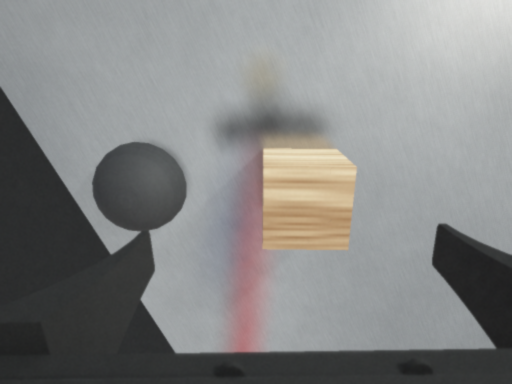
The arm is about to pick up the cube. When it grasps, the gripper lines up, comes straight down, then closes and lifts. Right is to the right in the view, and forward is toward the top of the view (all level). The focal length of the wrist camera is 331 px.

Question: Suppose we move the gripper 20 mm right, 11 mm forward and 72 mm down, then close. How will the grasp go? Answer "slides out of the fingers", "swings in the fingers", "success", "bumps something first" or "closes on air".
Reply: closes on air

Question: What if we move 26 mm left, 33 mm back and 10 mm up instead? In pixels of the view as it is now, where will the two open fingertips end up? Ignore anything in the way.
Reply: [88, 336] and [365, 331]

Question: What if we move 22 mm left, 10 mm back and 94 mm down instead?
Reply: [165, 195] and [328, 190]
